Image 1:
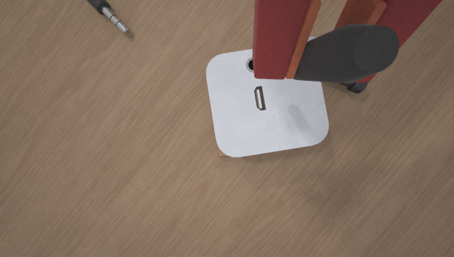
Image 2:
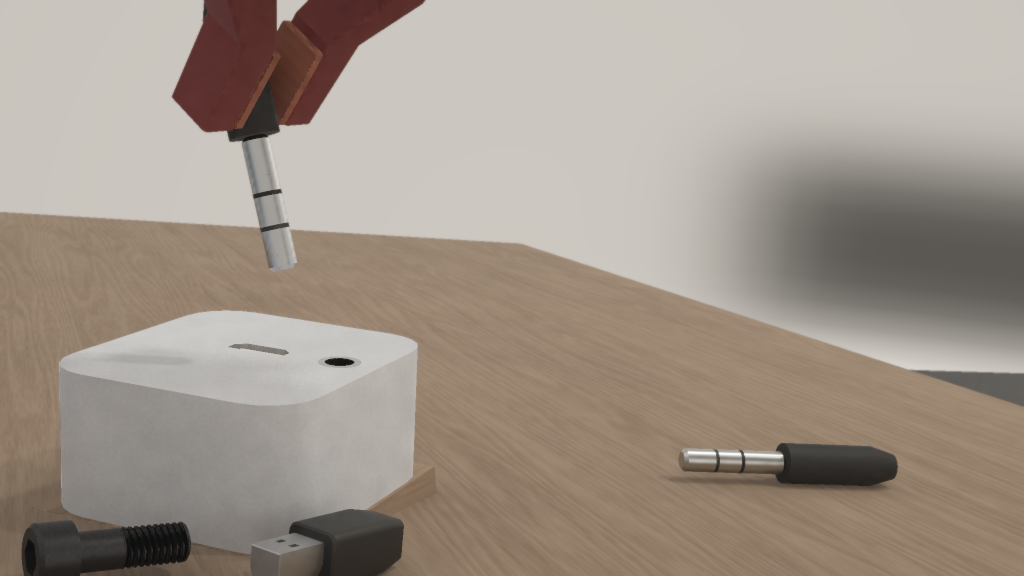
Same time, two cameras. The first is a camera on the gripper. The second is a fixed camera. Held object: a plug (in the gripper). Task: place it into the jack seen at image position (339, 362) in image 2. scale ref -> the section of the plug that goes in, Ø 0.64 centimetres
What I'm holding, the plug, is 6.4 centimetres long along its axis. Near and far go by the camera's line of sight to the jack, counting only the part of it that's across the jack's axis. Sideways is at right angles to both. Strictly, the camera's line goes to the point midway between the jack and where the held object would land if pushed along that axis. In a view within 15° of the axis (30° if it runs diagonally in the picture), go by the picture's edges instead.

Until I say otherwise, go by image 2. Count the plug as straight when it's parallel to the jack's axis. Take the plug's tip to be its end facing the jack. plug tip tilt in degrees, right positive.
13
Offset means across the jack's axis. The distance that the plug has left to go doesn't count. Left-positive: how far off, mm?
12.7 mm
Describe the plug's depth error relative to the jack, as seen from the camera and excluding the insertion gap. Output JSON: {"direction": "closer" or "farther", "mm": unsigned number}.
{"direction": "closer", "mm": 1.0}
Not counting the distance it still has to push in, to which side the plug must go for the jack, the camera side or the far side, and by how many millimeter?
To the far side, 1.0 mm.
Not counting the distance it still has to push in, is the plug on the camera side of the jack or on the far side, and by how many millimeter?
On the camera side, 1.0 mm.
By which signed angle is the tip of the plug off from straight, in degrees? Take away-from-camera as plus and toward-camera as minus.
-12°
